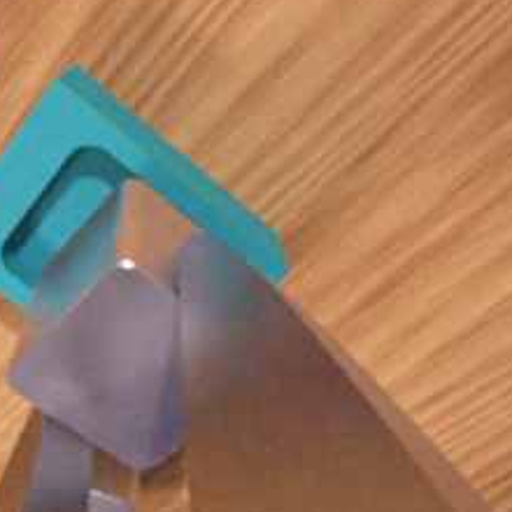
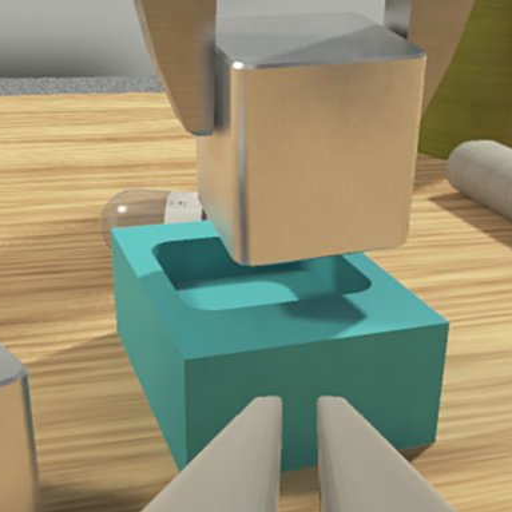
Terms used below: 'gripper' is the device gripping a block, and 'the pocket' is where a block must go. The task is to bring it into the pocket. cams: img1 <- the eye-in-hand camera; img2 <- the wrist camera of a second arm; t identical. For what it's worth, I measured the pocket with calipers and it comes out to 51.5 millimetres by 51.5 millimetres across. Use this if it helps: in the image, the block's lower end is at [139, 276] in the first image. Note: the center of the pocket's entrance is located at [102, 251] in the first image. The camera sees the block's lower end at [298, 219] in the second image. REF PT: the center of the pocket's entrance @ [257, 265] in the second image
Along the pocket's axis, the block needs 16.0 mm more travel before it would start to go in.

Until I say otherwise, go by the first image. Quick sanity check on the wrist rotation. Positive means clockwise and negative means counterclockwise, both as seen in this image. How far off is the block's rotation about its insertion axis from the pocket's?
2.2°
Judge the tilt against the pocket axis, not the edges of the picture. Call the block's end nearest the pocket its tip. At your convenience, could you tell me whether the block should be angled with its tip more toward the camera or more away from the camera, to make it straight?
Away
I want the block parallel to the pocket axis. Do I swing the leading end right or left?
right
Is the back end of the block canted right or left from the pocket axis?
right
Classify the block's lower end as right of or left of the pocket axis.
right
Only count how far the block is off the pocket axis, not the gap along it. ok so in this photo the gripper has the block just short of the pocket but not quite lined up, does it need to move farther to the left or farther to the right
farther to the left
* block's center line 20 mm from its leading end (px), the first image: [137, 313]
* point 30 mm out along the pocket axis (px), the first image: [87, 292]
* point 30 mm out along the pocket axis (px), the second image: [259, 158]
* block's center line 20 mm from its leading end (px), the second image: [300, 146]
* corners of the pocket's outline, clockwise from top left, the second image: [145, 243], [309, 227], [382, 289], [190, 313]
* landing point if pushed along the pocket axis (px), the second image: [296, 276]
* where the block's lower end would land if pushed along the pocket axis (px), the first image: [143, 255]
